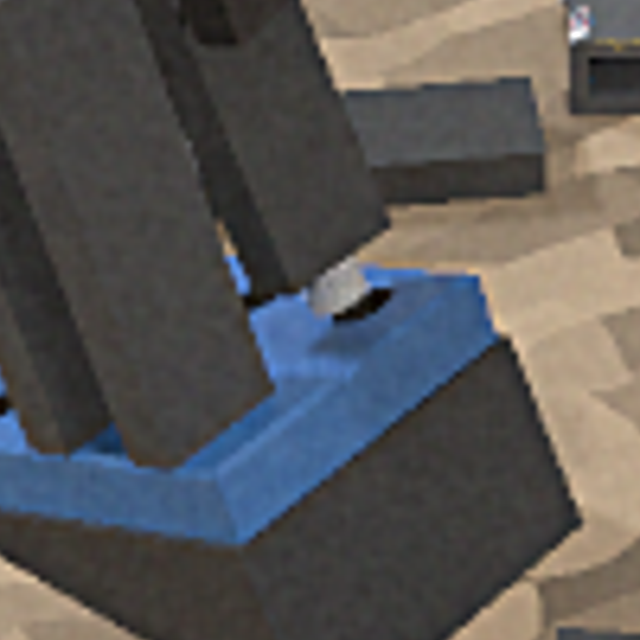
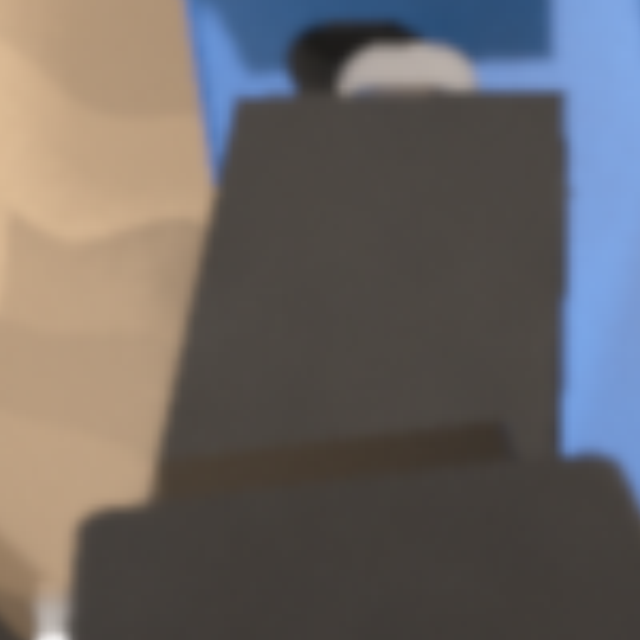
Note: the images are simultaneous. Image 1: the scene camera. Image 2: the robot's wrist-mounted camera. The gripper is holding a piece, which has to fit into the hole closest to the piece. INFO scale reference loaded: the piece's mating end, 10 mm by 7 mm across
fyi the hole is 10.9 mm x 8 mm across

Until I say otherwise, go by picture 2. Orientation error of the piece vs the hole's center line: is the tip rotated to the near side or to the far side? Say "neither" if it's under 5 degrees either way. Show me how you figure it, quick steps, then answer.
If it were straight, the piece would be seen about 32° from end-on
It's seen about 39° from end-on
Its rear end leans 39 - 32 = 7° to the far side, so its tip points to the near side
Answer: near side
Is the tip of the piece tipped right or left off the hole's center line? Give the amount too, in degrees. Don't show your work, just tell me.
0 degrees
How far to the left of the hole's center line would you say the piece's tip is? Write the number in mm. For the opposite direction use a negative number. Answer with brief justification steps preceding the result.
Tip at (410, 82), hole at (358, 65)
Gap along the axis ≈ 2.9 mm
Pushed straight in, it lands at (412, 62)
Its miss has a component of 53.6 px right
Scale that way ≈ 13.66 px/mm
Offset = 53.6 / 13.66 = 3.9 mm
Answer: -3.9
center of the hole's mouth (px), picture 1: (363, 305)
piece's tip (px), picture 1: (341, 302)
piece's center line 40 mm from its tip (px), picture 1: (240, 61)
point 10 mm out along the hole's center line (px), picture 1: (343, 247)
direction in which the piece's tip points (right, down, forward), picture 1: [0.40, 0.86, 0.33]
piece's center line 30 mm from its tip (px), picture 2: (373, 385)
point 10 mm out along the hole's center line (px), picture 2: (347, 139)
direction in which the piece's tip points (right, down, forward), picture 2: [0.19, -0.62, 0.77]
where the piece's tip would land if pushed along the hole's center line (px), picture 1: (346, 318)
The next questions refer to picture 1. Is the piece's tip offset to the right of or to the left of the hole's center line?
left
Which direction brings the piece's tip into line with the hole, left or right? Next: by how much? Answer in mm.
right, 3.0 mm
